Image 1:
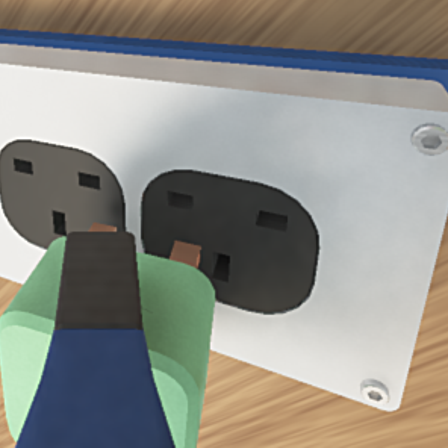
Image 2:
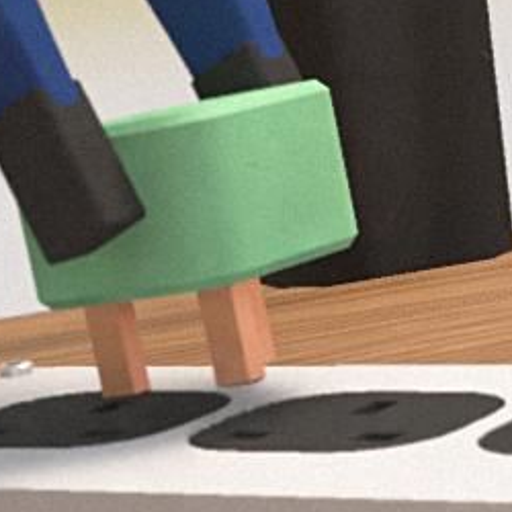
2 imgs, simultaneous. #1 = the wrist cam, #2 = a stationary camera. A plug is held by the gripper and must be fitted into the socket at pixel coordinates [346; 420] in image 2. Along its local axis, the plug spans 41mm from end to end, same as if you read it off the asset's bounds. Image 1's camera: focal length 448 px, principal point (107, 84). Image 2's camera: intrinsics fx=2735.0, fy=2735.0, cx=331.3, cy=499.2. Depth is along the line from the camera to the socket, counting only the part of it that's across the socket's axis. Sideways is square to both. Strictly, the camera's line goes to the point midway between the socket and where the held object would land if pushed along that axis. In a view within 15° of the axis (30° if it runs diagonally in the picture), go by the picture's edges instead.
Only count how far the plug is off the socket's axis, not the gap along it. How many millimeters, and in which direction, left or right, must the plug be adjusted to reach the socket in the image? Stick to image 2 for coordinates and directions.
17 mm, right
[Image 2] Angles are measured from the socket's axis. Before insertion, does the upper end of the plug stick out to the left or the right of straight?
left
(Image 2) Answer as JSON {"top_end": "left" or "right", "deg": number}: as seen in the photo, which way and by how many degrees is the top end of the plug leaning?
{"top_end": "left", "deg": 4.4}
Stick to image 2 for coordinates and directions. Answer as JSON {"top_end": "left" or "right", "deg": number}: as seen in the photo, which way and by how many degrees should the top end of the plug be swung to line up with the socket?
{"top_end": "right", "deg": 4.4}
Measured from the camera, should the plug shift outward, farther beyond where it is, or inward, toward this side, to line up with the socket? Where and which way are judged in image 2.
Inward
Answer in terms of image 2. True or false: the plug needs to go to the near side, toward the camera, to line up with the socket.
True
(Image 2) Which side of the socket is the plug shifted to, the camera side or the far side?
The far side, 25 mm.
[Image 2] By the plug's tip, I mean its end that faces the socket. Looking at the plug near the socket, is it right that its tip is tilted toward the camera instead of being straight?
Yes
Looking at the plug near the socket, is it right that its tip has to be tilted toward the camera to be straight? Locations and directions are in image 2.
No
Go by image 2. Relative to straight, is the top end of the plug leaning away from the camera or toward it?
It leans 3.4 degrees away from the camera.
